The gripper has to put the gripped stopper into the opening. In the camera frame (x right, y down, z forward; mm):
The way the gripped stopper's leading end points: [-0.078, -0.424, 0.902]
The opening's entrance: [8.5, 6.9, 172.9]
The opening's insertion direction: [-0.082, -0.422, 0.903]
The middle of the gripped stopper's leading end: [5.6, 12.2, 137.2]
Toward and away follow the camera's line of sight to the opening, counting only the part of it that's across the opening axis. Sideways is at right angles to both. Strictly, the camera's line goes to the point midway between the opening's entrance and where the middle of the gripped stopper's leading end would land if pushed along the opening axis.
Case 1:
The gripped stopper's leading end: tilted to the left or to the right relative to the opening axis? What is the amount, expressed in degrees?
0°

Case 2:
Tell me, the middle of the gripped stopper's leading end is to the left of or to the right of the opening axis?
Left

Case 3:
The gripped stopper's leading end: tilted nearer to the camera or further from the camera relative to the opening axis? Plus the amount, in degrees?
0°

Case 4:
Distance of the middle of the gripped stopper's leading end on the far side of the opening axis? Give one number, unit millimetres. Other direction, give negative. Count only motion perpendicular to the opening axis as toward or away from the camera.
-11
